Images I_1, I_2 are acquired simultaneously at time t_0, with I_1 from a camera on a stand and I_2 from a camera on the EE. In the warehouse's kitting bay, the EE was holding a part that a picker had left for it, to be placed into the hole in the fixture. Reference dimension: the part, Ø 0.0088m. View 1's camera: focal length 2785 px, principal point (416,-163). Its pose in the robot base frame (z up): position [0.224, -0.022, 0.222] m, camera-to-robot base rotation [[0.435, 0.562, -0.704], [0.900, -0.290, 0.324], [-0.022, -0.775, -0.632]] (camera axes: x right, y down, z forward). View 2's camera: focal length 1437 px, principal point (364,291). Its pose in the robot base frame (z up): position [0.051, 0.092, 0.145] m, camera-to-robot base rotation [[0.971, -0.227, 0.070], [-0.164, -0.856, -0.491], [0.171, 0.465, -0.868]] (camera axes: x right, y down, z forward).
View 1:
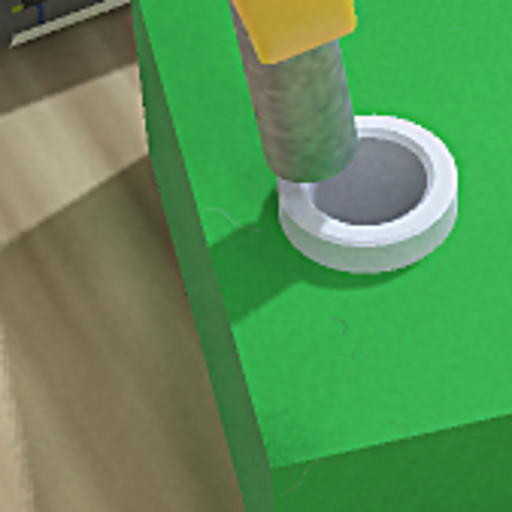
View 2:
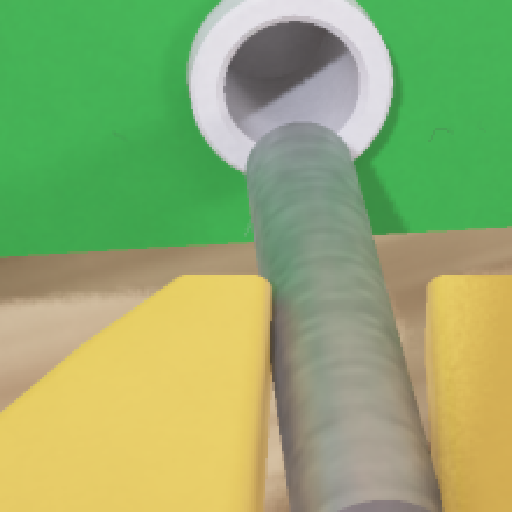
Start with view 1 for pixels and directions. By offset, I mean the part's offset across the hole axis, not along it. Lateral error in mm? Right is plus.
-5 mm
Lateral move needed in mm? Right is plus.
5 mm
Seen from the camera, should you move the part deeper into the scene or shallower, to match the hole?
Deeper
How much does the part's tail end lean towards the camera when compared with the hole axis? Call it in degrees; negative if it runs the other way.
-1
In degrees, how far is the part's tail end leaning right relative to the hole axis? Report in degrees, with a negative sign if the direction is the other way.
-6
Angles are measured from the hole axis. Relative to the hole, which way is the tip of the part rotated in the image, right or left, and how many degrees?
Right, 6 degrees
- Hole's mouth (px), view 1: (366,176)
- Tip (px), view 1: (311,148)
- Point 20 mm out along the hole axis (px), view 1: (359,17)
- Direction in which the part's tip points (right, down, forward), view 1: [0.13, 0.77, 0.62]
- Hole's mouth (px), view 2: (293,90)
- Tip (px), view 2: (299,170)
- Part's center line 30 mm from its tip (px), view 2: (344,400)
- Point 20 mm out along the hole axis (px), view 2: (330,188)
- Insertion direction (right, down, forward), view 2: [-0.17, -0.47, 0.87]
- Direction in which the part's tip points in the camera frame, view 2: [-0.13, -0.56, 0.82]
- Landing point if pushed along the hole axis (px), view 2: (291,147)
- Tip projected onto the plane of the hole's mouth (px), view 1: (314,186)
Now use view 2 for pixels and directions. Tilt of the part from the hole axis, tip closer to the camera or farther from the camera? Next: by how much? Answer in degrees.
Closer, 5 deg
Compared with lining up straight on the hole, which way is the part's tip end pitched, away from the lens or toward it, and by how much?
Toward the lens, 5°
